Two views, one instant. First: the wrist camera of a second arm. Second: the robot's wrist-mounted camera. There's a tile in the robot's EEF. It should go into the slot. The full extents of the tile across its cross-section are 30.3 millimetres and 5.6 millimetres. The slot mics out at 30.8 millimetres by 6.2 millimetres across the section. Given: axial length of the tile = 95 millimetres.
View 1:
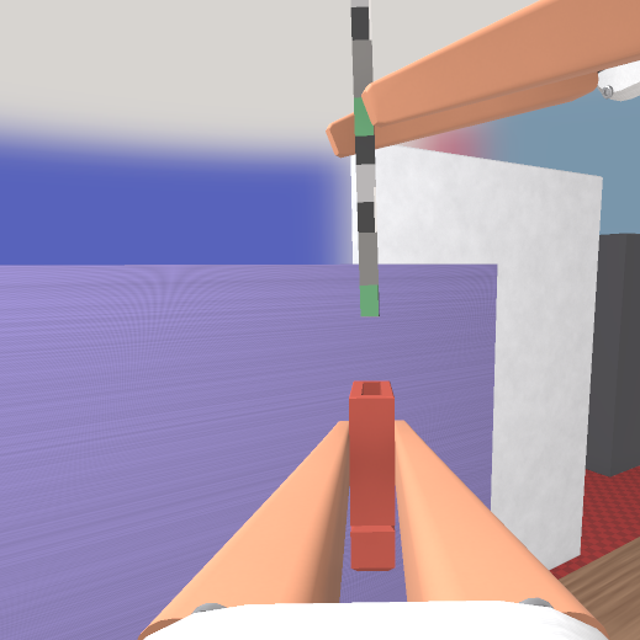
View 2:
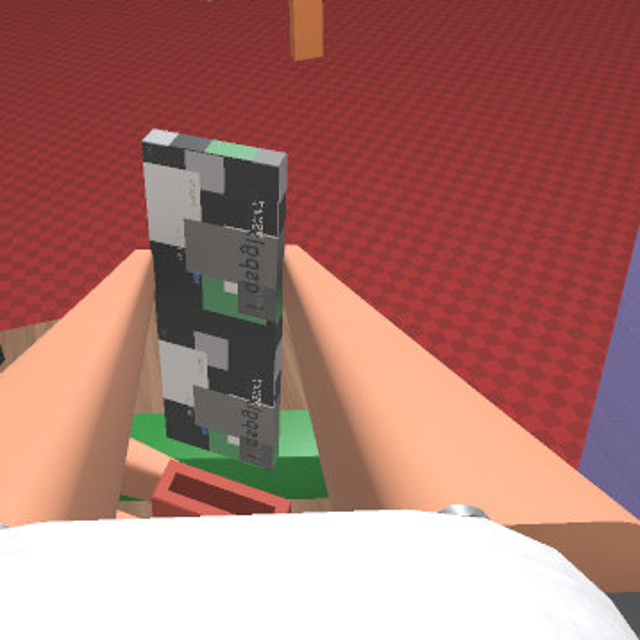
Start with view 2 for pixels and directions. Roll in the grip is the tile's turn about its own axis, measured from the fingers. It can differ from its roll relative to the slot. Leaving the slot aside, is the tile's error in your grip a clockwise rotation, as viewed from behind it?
Yes

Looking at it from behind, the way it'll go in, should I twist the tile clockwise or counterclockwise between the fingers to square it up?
counterclockwise

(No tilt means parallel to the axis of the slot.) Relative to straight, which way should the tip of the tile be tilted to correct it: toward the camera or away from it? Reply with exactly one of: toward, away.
away

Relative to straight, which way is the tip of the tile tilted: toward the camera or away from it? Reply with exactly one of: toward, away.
toward
